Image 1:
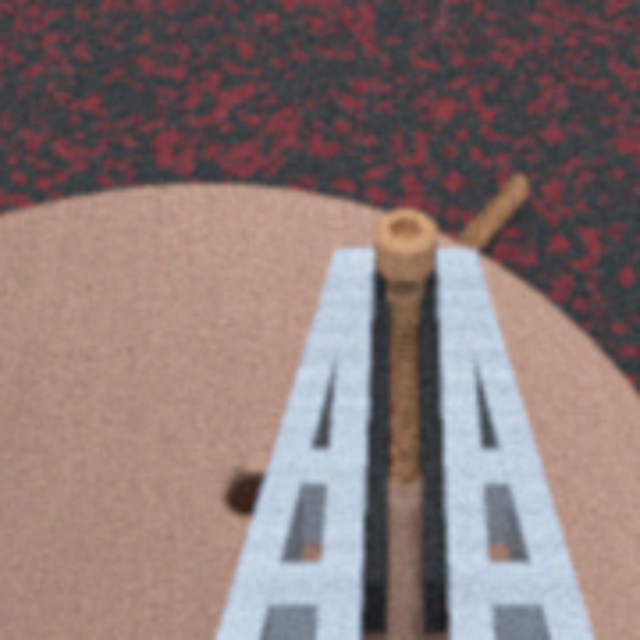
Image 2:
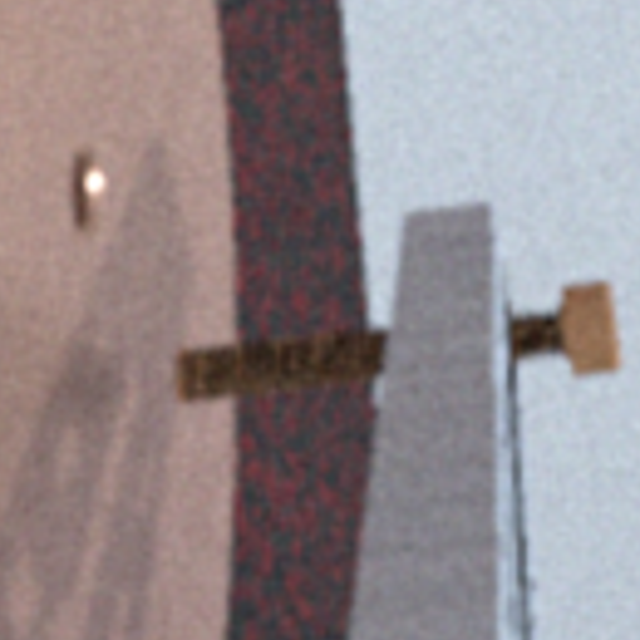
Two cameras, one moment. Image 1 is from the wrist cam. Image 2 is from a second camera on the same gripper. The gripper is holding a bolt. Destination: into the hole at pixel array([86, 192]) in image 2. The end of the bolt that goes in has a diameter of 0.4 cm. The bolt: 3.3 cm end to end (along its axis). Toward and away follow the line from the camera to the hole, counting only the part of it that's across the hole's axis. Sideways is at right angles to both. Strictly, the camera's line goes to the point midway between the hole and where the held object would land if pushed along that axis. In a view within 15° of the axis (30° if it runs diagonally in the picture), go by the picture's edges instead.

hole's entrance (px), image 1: (250, 488)
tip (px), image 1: (405, 471)
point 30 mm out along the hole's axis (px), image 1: (236, 272)
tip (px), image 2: (180, 376)
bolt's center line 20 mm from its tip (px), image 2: (446, 345)
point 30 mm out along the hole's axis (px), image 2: (503, 141)
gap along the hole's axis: 0.003 m
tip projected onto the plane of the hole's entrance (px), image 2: (136, 381)
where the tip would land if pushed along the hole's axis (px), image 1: (405, 494)
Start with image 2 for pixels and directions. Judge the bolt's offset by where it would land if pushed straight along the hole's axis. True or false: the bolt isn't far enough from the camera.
False
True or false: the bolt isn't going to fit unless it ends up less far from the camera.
True
